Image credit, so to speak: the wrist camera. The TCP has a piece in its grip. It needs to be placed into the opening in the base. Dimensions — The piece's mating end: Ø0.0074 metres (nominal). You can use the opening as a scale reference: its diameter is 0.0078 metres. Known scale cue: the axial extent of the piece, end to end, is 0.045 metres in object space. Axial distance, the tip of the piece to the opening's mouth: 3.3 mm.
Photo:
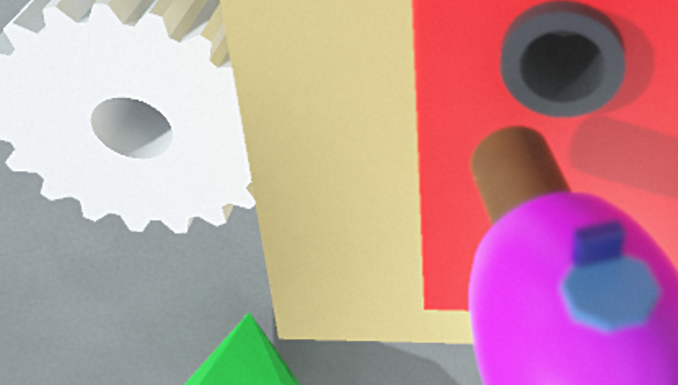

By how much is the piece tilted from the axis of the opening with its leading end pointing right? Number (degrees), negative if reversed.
-20
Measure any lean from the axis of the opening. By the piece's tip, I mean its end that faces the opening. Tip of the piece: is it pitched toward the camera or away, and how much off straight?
Toward, 3°
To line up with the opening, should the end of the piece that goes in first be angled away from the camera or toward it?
away
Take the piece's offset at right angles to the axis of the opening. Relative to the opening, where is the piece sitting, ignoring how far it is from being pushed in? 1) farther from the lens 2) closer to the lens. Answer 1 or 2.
1
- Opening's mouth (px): (562, 67)
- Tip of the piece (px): (508, 155)
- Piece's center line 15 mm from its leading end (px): (561, 275)
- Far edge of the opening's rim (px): (560, 102)
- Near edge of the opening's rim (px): (565, 30)
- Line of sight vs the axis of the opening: 33°
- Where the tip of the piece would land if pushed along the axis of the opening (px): (510, 133)
